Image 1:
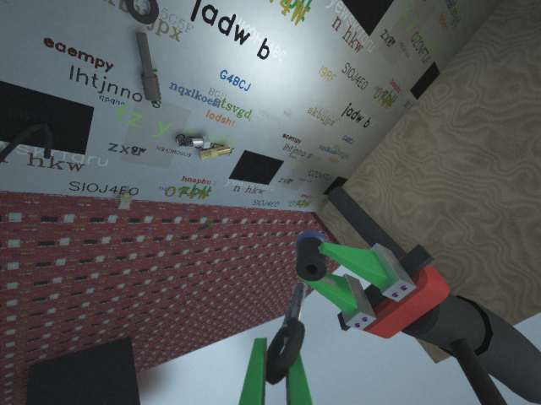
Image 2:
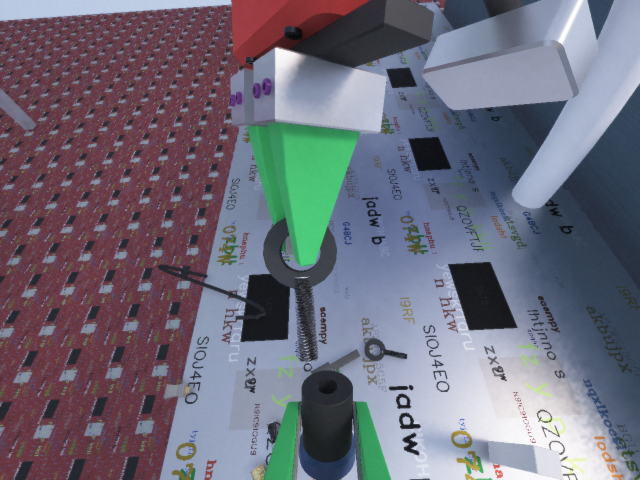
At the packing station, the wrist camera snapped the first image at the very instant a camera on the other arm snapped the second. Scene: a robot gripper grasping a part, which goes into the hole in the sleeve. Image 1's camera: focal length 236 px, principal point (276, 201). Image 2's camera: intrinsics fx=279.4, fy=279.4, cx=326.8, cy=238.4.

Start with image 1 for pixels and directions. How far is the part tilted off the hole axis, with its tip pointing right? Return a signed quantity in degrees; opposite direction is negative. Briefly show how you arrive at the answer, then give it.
Tip at (301, 286)
50 mm back along its center line: (279, 362)
If it were straight, that would be at (296, 367)
The difference has a component of 18.1 px left
At about 2.25 px/mm, that's 18.1 / 2.25 = 8.0 mm
Its rear end leans asin(8.0 / 50) = 9° that way, so its tip points right
Final answer: 9
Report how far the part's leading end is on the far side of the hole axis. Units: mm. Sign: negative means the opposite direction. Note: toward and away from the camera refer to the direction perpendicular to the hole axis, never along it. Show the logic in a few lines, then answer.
Image 1: tip at (301, 286), hole at (311, 269)
Image 2: tip at (308, 358), hole at (327, 386)
Let g be the gap along the axis, d the offset away from image 1's camera, and s the offset to the right in image 1
s ≈ -6.0 mm
In image 1 it looks 10.5 mm out along the axis: 0.63 g + 0.78 d + 0.02 s = 10.5
In image 2 it looks 9.9 mm out along the axis: 0.78 g - 0.35 d - 0.52 s = 9.9
Solving: g = 10.9 mm, d = 4.8 mm
Final answer: 4.8
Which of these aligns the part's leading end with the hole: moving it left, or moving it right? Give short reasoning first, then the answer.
Tip at (301, 286), hole at (311, 269)
Gap along the axis ≈ 10.8 mm
Pushed straight in, it lands at (302, 274)
Its miss has a component of 9.0 px left
Scale that way ≈ 1.5 px/mm
Offset = 9.0 / 1.5 = 6.0 mm
Final answer: Right
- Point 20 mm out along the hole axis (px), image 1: (311, 291)
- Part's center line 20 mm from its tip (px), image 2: (305, 309)
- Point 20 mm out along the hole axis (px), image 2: (327, 340)
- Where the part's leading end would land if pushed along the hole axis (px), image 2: (309, 382)
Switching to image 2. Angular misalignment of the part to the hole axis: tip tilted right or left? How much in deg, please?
4° right
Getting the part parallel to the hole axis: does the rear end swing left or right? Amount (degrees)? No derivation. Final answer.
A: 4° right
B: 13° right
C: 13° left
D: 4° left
A
